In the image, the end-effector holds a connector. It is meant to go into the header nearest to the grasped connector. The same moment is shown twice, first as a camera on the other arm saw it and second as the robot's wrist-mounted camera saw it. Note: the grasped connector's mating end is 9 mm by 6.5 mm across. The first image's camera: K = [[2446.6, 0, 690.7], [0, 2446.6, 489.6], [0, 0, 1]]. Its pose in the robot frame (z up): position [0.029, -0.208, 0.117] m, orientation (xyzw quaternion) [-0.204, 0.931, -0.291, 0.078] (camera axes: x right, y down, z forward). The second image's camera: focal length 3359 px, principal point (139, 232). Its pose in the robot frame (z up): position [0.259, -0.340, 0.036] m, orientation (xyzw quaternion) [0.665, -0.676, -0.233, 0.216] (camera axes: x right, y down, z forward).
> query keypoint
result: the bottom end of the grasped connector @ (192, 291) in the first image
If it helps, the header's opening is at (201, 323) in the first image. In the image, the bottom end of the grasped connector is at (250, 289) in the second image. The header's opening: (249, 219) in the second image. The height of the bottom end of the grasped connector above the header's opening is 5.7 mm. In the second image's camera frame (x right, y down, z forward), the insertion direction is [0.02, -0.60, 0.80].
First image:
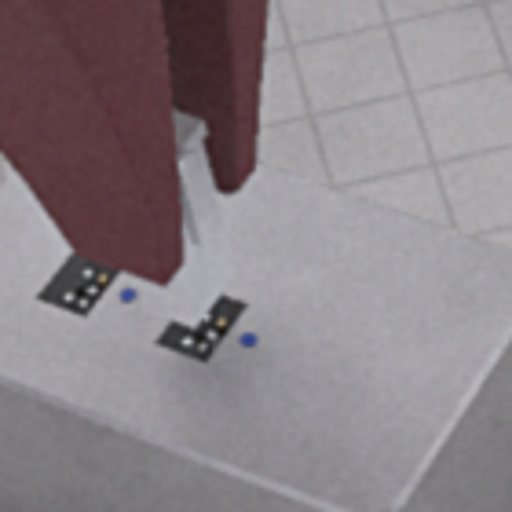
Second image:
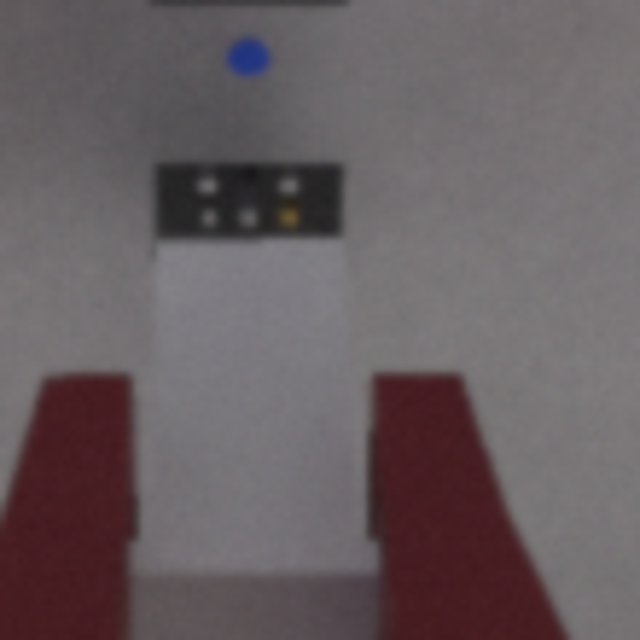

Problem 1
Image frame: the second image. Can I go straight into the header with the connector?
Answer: Yes. It's lined up and straight, so guide it straight in.

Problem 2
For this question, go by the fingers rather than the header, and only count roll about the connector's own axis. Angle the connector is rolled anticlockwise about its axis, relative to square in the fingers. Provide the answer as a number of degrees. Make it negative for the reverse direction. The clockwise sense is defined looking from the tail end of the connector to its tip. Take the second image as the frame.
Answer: 0
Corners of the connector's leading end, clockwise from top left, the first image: (188, 254), (238, 272), (195, 329), (146, 311)
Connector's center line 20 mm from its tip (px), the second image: (253, 570)
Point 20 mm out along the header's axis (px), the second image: (252, 484)
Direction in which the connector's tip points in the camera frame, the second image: [0.02, -0.60, 0.80]
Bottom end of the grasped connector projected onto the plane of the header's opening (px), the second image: (249, 219)
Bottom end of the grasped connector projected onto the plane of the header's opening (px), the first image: (201, 323)

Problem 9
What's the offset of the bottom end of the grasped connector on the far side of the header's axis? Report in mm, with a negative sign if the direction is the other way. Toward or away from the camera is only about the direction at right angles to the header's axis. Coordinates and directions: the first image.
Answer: 0.0
